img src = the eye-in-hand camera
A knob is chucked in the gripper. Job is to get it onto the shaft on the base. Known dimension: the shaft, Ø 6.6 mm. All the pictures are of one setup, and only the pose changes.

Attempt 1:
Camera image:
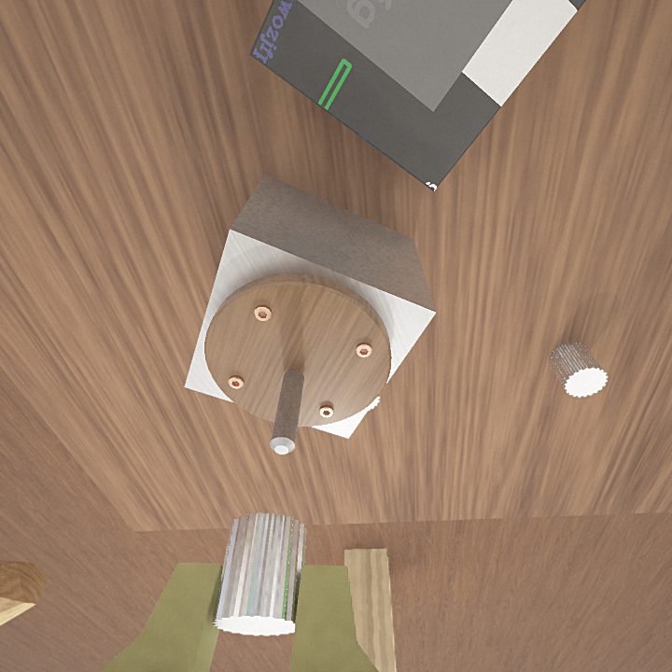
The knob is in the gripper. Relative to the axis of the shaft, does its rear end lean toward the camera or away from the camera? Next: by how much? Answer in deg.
Away, 7°
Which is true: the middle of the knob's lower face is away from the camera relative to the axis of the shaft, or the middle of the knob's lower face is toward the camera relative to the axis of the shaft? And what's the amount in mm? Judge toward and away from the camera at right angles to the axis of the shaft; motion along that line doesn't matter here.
Away, 7 mm
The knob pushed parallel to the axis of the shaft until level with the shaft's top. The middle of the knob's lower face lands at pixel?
(279, 466)
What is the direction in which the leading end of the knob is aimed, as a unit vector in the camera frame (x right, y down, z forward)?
[0.01, -0.70, 0.72]

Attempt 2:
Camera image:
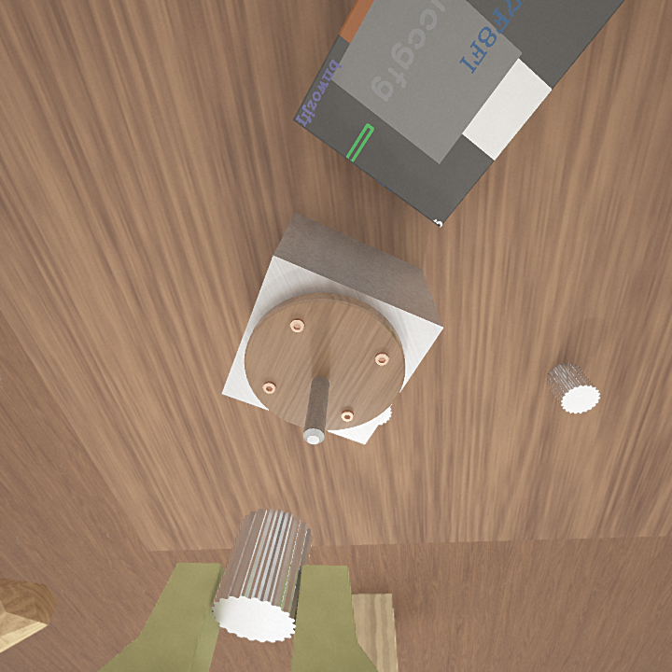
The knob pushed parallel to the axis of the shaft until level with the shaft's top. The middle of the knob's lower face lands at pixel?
(293, 439)
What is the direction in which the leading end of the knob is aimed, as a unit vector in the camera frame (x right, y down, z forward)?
[0.12, -0.51, 0.85]

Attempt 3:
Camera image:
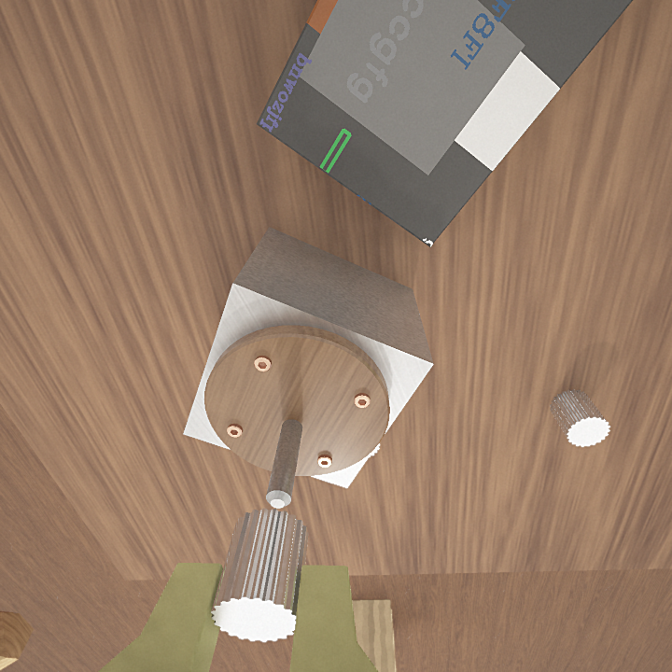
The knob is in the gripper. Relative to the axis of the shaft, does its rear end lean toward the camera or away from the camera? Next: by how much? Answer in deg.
0°
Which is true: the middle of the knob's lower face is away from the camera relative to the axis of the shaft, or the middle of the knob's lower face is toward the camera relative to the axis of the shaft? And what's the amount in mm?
0 mm
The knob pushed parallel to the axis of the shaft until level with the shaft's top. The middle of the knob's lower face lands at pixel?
(277, 503)
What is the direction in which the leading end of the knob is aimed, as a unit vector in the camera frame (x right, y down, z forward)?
[0.04, -0.52, 0.85]

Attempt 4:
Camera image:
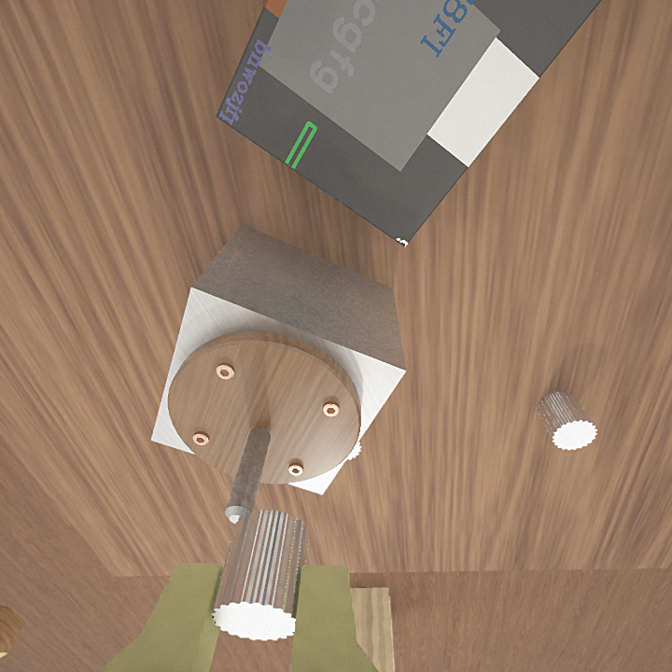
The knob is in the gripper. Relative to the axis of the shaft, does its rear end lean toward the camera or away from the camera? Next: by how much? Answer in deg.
Away, 2°
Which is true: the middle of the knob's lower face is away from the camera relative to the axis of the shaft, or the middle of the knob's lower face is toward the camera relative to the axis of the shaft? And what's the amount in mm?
Toward, 2 mm
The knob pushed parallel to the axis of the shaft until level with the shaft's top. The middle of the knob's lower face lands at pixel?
(274, 521)
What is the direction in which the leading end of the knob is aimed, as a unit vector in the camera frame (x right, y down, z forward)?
[0.05, -0.56, 0.82]

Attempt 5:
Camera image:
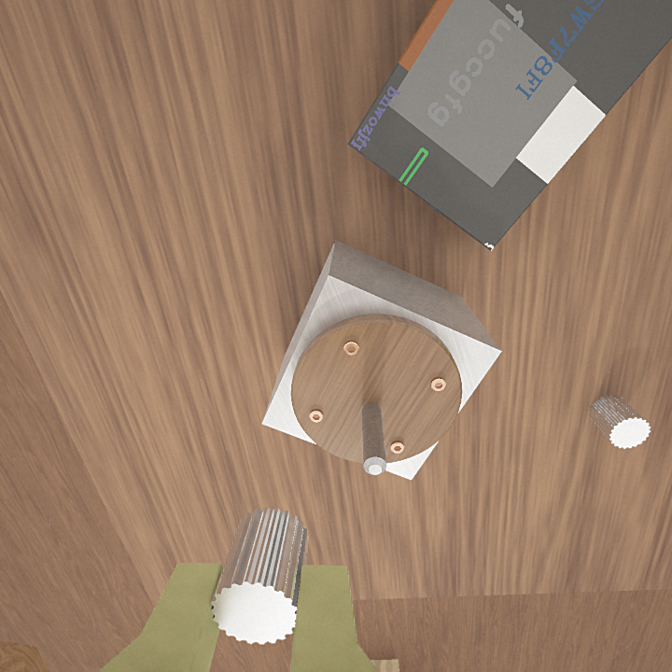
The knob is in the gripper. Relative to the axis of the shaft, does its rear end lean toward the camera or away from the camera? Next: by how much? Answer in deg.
Toward, 4°
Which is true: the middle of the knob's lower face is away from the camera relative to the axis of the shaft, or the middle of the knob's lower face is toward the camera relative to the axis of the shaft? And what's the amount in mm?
Away, 6 mm
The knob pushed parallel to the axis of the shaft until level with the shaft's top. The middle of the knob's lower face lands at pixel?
(284, 477)
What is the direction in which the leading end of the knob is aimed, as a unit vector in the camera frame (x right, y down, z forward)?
[0.05, -0.35, 0.93]

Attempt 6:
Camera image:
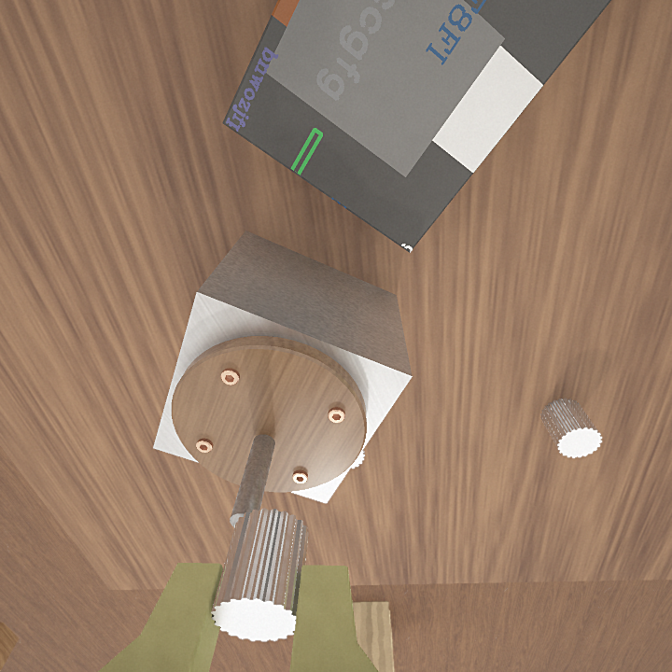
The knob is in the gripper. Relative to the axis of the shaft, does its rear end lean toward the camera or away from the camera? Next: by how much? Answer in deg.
0°
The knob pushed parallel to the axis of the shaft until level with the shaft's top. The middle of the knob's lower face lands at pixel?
(272, 530)
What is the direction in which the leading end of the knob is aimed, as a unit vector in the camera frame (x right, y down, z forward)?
[0.04, -0.53, 0.85]

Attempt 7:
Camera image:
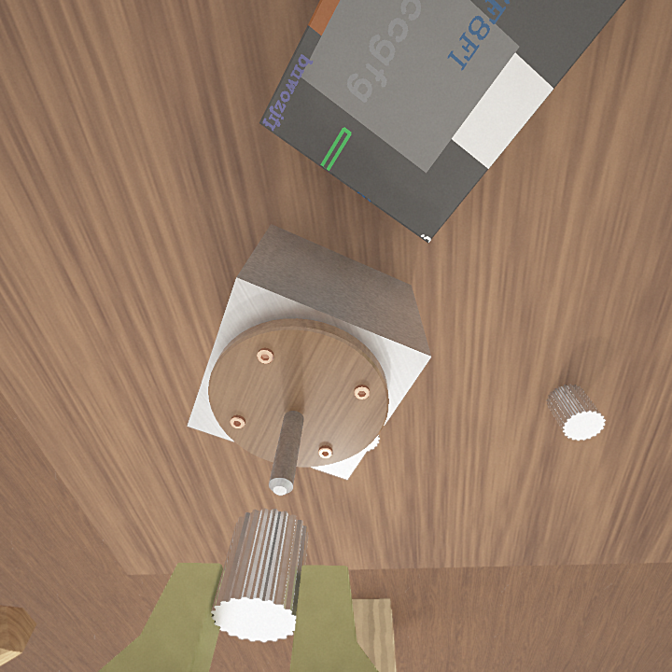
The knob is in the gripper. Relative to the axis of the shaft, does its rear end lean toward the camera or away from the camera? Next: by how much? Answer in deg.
0°
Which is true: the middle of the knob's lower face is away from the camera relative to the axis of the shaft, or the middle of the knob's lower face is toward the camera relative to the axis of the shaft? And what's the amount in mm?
0 mm
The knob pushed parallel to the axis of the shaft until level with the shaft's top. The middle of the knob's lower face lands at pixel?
(279, 490)
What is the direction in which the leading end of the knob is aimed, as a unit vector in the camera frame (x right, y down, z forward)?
[0.05, -0.52, 0.85]

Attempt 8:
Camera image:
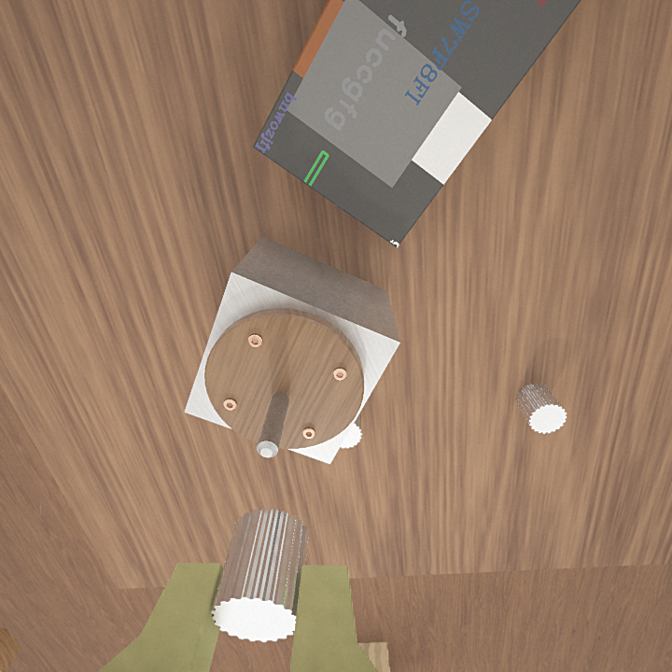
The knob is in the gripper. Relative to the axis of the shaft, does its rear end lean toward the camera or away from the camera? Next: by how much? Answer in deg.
Away, 5°
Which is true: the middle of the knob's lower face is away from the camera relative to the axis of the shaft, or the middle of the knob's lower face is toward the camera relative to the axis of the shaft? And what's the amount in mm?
Toward, 2 mm
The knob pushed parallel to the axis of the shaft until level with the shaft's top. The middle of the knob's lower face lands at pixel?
(287, 451)
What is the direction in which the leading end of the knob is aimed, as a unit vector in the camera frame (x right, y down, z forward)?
[0.05, -0.52, 0.85]
